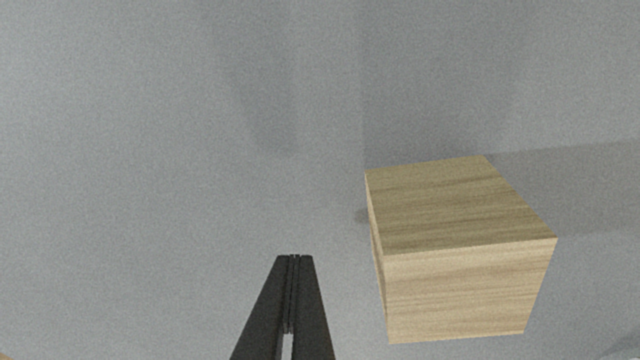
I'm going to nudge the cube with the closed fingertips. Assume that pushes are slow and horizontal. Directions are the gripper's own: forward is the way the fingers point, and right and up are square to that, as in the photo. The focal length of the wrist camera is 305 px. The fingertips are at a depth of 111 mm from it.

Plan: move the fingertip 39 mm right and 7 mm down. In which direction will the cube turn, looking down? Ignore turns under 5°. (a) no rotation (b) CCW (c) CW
b

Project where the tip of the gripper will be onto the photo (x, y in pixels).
(400, 271)

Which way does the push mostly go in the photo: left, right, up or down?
right

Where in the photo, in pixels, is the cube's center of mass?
(437, 245)
